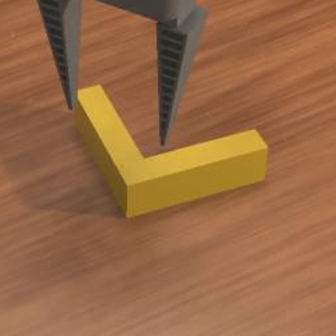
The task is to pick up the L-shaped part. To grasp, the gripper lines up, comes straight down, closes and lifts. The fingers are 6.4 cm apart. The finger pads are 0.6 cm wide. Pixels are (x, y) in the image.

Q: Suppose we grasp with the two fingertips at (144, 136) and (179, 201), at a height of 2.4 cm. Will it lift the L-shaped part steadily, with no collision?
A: Yes.
